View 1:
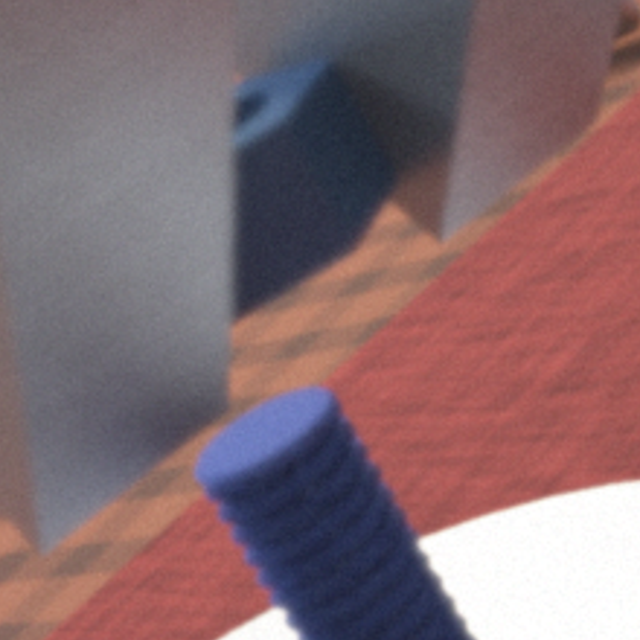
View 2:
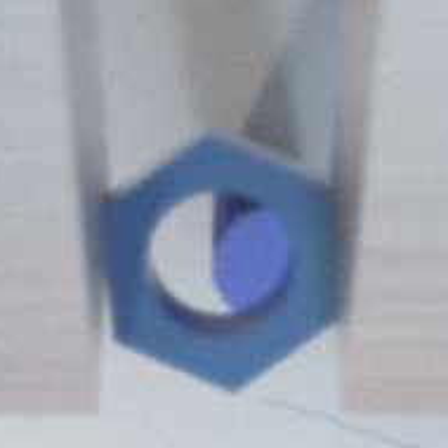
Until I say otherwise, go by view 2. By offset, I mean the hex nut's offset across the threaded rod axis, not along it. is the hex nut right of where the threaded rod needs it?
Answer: no
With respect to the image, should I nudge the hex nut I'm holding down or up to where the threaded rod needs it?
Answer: down
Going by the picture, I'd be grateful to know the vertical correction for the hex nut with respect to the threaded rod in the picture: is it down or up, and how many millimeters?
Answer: Down, 3.2 mm
